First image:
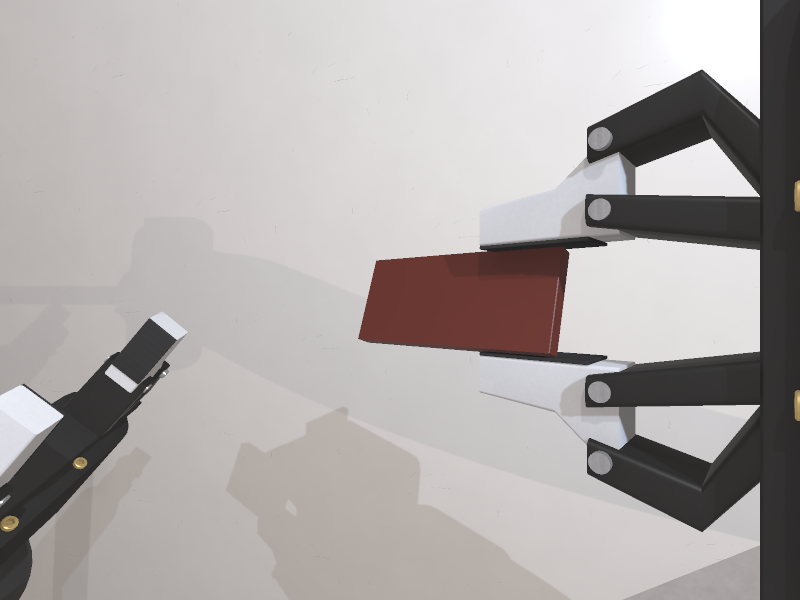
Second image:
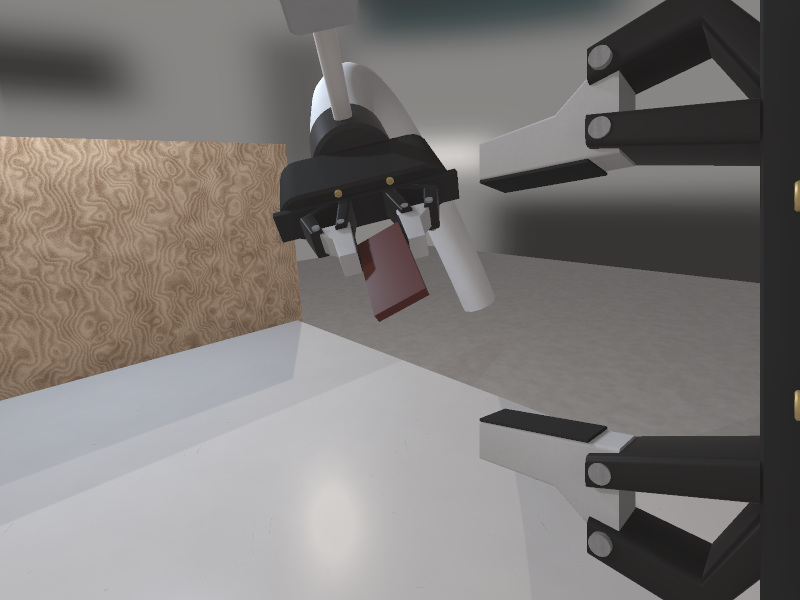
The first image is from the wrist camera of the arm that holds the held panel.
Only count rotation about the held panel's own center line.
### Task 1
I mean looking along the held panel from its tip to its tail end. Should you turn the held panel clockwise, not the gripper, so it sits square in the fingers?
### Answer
yes
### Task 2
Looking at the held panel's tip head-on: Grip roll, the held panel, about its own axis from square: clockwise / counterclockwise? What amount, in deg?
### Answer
counterclockwise, 18.2 degrees
